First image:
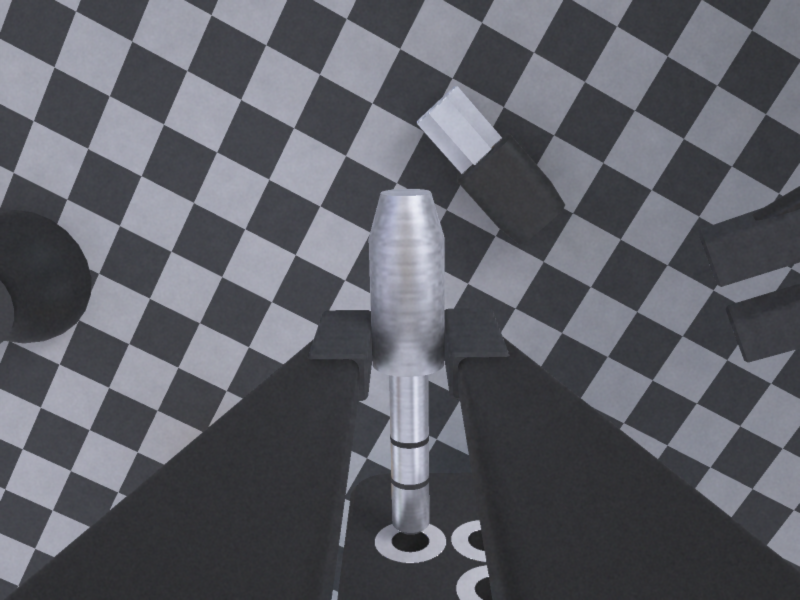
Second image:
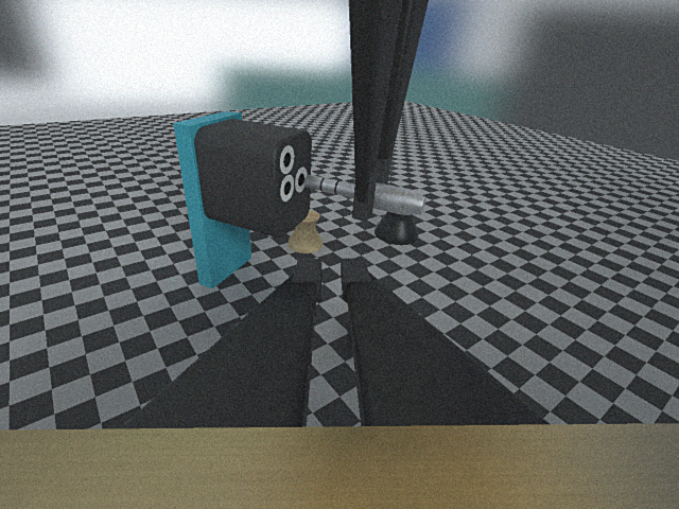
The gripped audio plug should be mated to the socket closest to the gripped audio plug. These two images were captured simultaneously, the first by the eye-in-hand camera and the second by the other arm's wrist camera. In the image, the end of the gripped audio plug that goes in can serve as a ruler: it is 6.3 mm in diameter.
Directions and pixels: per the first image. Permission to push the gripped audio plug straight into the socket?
Yes. It's lined up and straight, so push it straight in.
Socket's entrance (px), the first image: [410, 541]
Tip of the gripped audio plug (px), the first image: [410, 527]
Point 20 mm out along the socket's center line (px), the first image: [408, 435]
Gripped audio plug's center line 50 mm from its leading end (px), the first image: [406, 240]
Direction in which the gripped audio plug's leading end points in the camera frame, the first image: [0.02, 0.96, 0.28]
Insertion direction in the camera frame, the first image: [0.02, 0.96, 0.28]
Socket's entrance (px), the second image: [301, 179]
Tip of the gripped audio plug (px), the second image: [306, 180]
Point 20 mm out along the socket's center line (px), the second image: [338, 187]
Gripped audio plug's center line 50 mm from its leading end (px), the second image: [406, 202]
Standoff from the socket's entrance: 0.0028 m
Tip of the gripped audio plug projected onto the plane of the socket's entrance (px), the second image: [301, 179]
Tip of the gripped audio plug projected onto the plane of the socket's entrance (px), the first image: [411, 541]

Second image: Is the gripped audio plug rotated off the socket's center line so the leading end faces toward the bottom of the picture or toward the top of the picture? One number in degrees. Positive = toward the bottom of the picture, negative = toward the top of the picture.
0
